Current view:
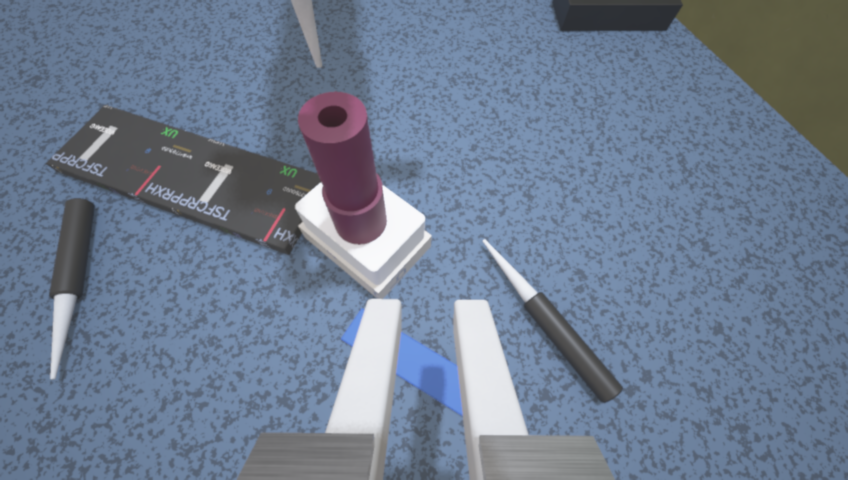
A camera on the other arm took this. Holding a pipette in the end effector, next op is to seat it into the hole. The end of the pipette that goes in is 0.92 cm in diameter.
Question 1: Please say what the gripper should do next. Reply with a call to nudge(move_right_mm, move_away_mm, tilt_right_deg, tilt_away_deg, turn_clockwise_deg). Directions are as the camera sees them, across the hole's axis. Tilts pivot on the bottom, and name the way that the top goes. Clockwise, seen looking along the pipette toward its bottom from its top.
nudge(-0.1, 0.0, 0, -1, 0)
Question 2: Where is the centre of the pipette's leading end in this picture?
(319, 65)
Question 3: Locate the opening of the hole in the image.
(332, 116)
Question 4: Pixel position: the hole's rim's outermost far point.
(329, 105)
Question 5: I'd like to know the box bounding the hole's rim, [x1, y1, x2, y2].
[317, 105, 347, 127]
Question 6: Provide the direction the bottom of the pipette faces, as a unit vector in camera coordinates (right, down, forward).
[-0.02, 0.45, 0.89]
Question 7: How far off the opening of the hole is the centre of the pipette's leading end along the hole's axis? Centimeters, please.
2.09 cm
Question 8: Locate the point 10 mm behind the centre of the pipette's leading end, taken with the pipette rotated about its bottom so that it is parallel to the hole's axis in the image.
(310, 35)
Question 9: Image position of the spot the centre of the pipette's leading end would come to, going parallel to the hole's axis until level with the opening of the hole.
(332, 116)
